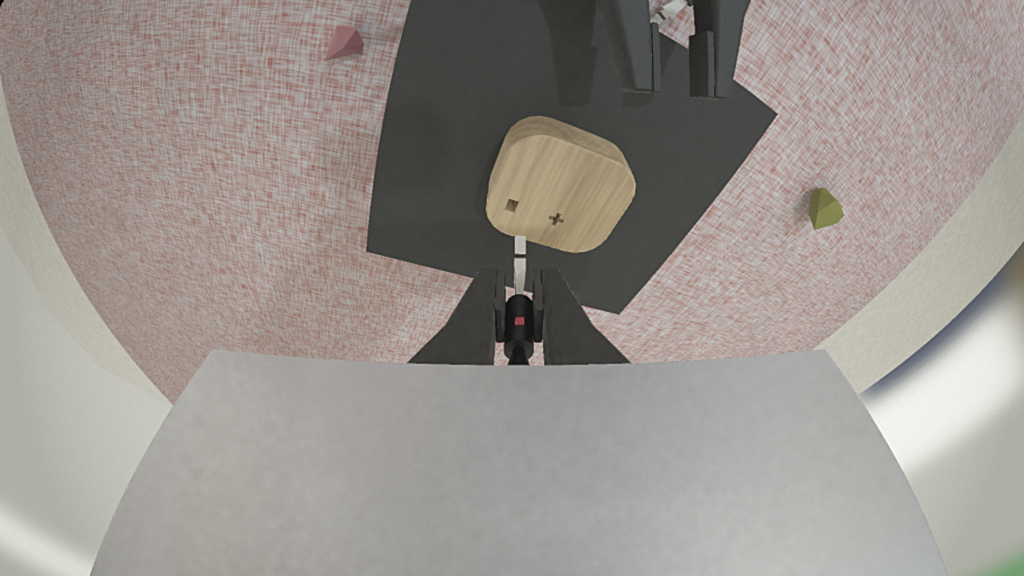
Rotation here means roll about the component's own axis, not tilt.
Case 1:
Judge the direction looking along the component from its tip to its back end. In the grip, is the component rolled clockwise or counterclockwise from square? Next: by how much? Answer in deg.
1.7 deg counterclockwise
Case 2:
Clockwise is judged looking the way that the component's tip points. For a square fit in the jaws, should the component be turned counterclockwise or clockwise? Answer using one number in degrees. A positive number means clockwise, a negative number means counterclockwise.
-1.7
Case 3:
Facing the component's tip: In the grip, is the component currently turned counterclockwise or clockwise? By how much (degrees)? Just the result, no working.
1.7 deg counterclockwise
